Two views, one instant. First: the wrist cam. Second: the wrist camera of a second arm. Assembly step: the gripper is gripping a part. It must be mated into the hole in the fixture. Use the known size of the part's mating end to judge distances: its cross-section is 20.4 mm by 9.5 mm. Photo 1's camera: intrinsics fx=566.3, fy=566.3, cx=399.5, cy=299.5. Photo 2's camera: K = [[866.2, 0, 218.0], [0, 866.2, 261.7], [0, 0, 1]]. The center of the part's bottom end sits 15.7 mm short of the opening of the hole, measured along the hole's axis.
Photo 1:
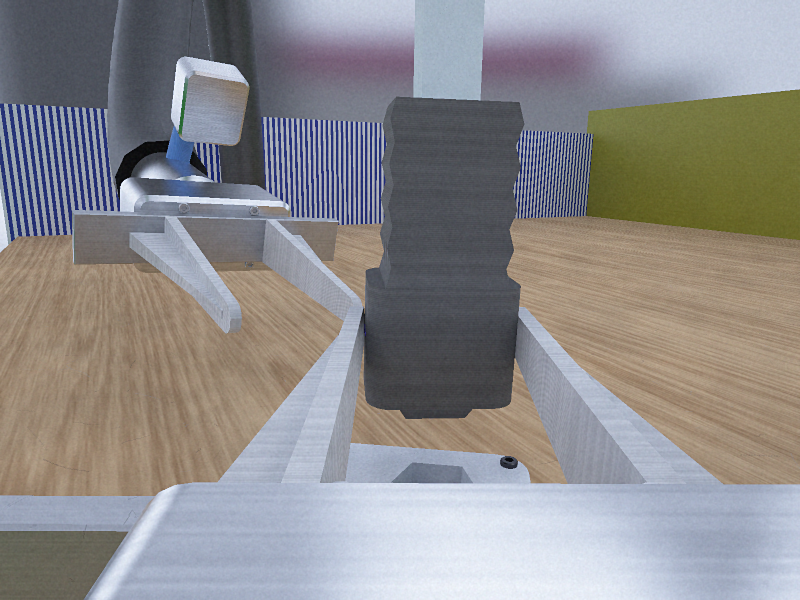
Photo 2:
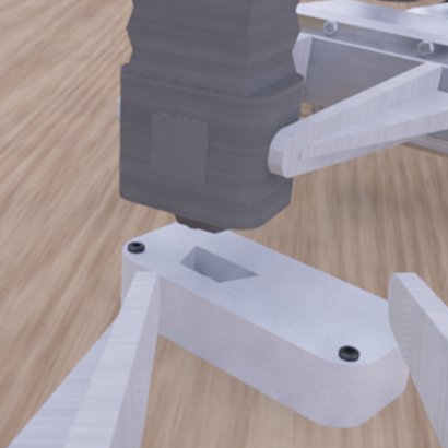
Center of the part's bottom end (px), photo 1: (433, 412)
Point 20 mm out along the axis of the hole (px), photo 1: (437, 409)
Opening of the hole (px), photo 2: (213, 266)
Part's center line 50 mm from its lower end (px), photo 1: (441, 240)
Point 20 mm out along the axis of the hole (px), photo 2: (218, 199)
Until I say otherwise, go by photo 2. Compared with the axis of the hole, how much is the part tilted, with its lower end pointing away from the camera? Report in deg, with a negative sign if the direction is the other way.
-1
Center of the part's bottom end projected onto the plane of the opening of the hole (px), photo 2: (199, 276)
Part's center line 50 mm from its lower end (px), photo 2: (215, 28)
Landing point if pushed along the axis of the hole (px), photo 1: (431, 461)
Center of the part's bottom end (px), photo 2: (203, 223)
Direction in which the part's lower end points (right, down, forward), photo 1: [-0.03, 0.97, 0.24]
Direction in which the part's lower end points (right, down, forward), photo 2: [-0.06, 0.89, 0.45]
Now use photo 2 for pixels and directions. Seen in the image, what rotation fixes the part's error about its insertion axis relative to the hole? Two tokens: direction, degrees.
clockwise 13
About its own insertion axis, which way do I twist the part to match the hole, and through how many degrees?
Clockwise, through 13 degrees.
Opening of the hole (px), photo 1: (435, 474)
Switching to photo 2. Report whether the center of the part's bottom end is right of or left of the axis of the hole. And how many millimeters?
Left, 3.4 mm
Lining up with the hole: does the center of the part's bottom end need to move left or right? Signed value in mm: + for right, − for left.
3.4
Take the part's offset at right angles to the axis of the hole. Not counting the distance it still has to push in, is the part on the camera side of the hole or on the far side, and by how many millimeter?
On the camera side, 6.5 mm.
